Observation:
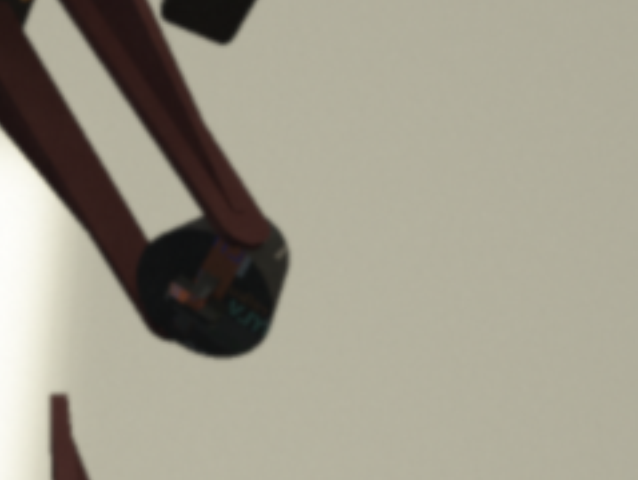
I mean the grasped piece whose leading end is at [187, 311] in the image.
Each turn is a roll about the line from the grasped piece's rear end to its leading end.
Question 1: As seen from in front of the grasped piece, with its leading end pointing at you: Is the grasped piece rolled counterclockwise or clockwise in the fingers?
Counterclockwise
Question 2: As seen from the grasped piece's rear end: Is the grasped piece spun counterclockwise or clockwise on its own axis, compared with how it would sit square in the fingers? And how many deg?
Clockwise, 8°
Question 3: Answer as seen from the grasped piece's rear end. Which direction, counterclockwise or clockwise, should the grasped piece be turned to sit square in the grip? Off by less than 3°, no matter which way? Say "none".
Counterclockwise
